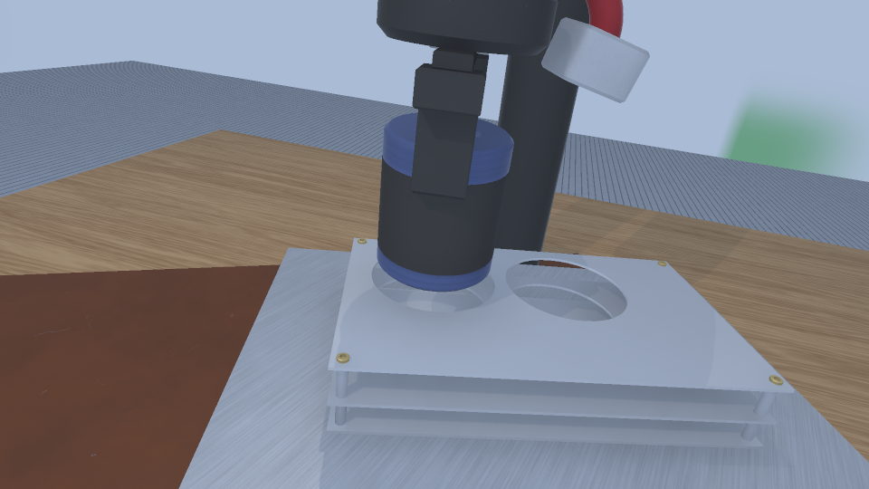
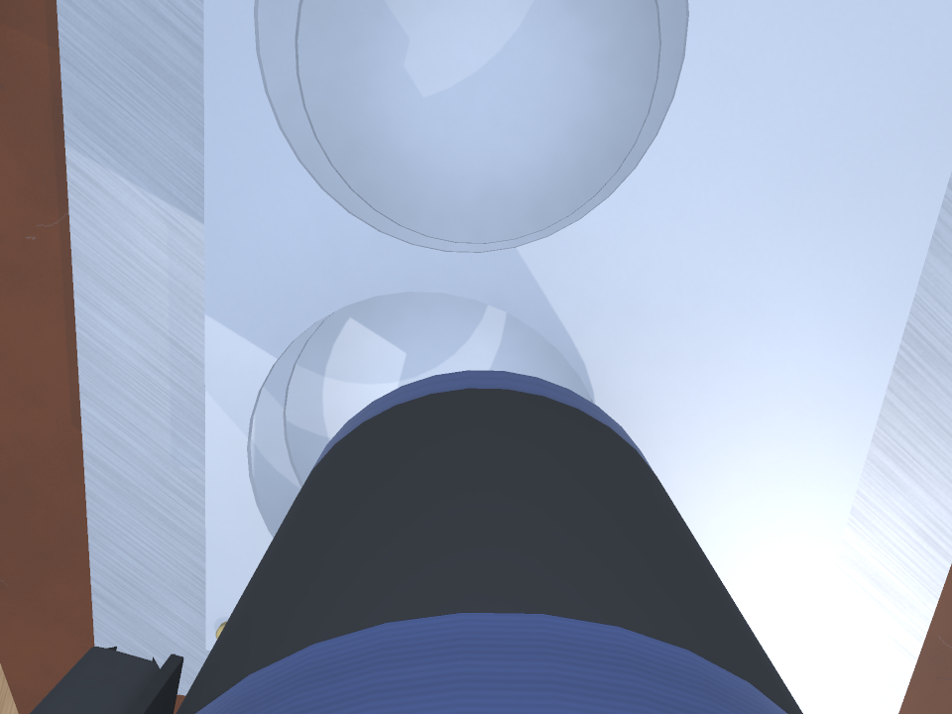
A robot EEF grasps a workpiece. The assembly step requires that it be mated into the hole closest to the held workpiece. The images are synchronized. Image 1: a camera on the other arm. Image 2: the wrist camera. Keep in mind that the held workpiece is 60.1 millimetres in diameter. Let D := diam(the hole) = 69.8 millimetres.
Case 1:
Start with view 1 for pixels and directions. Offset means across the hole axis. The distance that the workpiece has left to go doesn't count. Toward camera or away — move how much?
12.5 mm away from the camera.
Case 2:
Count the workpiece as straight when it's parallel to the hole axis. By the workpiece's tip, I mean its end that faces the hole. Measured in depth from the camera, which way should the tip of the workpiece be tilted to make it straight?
Toward the camera
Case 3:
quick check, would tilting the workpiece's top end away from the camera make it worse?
no
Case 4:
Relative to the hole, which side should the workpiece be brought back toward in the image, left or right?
Right
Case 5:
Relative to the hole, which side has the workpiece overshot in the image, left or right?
Left
